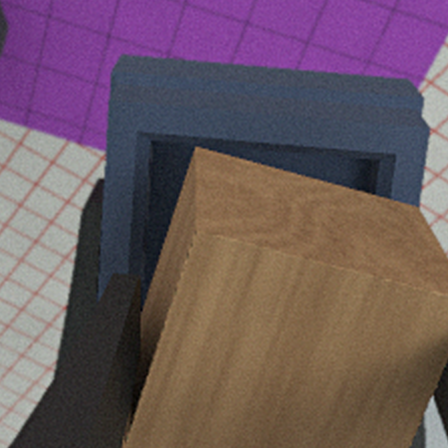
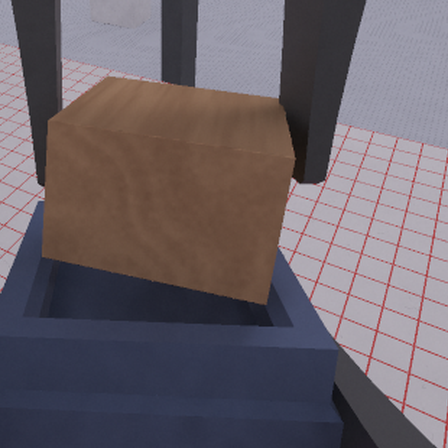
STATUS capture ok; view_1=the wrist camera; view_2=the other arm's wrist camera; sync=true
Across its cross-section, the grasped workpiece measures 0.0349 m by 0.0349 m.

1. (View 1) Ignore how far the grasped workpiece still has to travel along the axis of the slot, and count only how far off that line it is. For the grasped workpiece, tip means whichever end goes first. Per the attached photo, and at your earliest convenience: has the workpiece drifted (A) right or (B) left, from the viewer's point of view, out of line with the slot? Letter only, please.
A

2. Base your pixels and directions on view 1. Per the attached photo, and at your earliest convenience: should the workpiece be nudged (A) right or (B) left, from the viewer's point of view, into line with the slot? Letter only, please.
B

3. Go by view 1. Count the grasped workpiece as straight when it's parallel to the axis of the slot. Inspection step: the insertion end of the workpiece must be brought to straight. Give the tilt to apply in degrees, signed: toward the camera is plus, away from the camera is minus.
-3°

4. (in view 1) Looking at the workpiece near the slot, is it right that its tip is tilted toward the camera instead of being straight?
Yes

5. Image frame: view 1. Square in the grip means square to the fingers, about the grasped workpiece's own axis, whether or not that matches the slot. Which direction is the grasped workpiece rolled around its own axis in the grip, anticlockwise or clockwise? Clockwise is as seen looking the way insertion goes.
Clockwise

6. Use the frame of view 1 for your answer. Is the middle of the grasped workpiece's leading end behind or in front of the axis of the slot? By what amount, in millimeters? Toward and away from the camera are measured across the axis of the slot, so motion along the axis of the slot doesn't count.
0 mm

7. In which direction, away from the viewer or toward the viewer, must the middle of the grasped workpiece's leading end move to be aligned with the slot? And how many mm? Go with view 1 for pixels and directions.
0 mm

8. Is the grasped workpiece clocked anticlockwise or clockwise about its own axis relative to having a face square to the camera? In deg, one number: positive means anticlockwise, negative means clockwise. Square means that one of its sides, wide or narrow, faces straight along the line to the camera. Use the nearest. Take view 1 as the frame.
-27

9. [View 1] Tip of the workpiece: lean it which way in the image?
Right

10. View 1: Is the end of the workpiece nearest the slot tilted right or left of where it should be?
left

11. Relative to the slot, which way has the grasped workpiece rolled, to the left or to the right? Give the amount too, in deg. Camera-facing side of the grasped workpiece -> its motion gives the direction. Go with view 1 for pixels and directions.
Right, 12°

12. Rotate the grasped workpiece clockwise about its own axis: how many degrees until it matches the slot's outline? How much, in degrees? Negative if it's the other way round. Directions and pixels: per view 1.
-12
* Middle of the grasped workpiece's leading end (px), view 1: (272,277)
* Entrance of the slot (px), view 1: (254,261)
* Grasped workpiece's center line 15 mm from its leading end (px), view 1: (283,343)
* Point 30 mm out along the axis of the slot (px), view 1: (259,391)
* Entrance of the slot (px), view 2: (150,256)
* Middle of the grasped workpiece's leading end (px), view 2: (165,229)
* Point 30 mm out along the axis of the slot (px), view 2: (157,96)
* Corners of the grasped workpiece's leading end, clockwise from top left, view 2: (99,178), (262,207), (266,305), (41,257)
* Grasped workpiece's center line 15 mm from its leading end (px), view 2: (175,152)
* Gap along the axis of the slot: 5 mm
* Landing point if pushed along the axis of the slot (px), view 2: (164,255)
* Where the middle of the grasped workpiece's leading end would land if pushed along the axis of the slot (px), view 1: (270,259)

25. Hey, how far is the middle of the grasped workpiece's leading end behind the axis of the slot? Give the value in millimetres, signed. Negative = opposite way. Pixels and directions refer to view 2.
1
